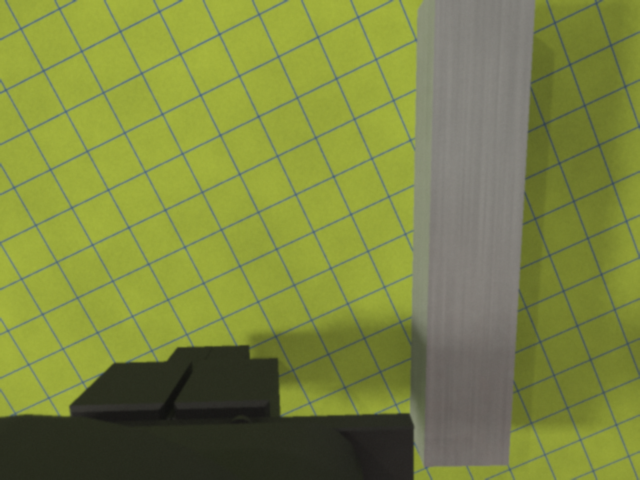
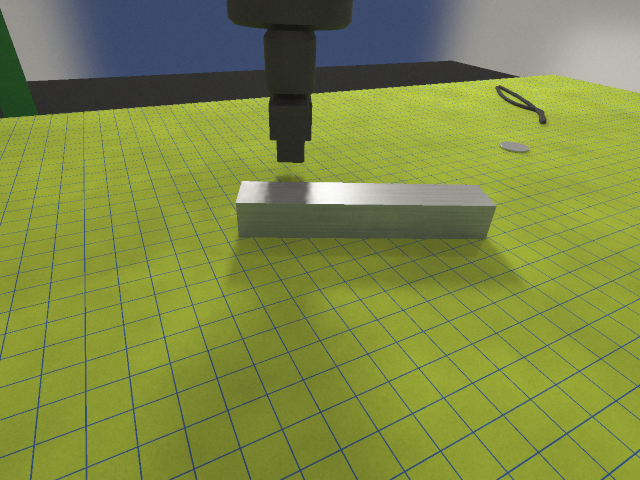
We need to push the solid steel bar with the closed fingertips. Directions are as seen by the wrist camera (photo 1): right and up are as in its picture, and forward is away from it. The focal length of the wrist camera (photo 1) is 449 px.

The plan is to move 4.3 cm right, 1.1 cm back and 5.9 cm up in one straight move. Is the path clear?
Yes

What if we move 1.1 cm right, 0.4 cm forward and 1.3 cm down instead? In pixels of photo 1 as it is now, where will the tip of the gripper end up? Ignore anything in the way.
(252, 407)

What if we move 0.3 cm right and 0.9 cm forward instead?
(229, 364)

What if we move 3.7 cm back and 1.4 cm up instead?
(181, 358)
